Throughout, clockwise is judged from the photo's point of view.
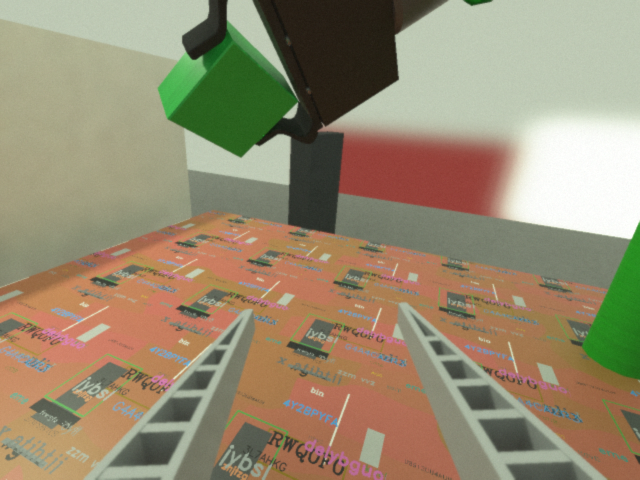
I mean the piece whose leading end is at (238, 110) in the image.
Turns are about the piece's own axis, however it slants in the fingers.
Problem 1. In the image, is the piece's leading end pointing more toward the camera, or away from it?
Toward
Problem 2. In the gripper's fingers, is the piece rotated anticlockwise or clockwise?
Anticlockwise
